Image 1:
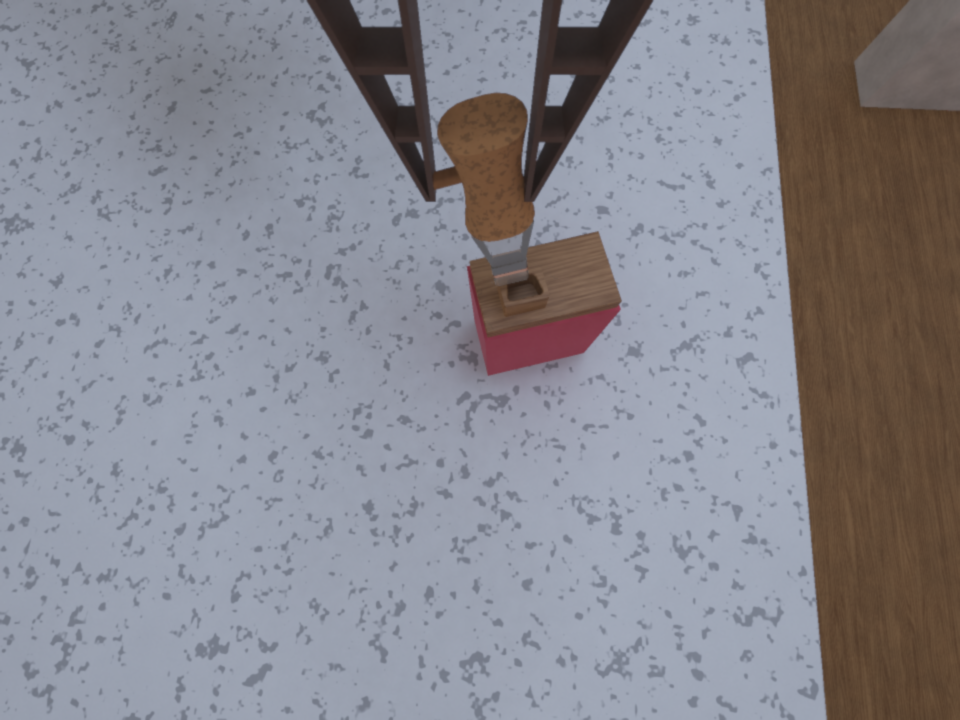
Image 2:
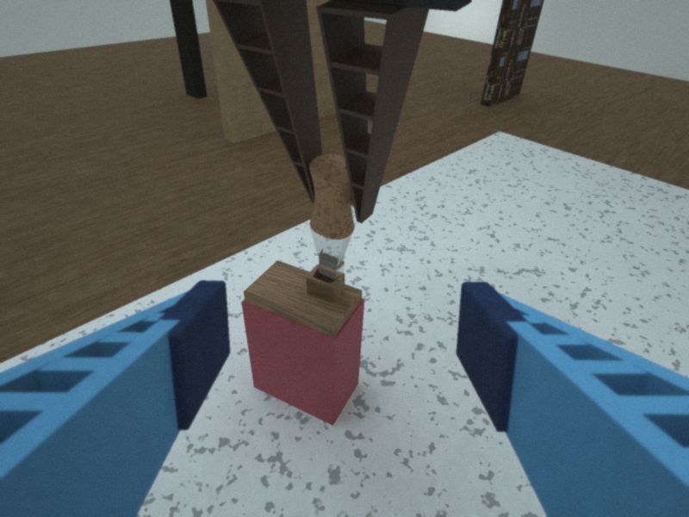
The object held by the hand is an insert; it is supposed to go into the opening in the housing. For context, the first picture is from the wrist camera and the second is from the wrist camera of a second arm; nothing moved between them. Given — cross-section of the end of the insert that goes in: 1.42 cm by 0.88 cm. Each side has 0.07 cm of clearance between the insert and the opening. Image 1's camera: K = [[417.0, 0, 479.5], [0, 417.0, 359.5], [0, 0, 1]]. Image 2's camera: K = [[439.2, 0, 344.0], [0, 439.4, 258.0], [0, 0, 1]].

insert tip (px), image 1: [510, 274]
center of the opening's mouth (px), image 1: [523, 286]
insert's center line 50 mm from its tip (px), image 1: [494, 187]
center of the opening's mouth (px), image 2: [325, 275]
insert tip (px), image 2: [330, 271]
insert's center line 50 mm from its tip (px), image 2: [332, 205]
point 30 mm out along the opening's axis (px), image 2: [325, 233]
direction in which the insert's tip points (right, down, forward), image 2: [-0.05, 0.68, 0.73]
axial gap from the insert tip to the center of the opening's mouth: 7.4 mm
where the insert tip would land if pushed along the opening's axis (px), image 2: [330, 281]
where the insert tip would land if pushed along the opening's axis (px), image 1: [510, 281]
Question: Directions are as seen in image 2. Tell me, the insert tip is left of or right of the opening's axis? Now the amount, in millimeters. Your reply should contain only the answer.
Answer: right, 2.6 mm
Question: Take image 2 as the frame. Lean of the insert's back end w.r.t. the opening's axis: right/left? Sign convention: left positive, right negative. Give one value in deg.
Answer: -1
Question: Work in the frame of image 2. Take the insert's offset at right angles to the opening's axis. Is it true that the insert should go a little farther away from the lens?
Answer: Yes
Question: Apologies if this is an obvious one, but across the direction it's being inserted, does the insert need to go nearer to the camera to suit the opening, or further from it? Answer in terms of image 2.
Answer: further
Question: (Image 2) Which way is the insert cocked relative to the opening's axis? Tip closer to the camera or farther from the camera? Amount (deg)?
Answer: farther, 11 degrees
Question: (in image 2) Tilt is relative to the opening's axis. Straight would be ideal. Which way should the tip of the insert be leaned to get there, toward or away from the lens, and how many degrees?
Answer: Toward the lens, 11°
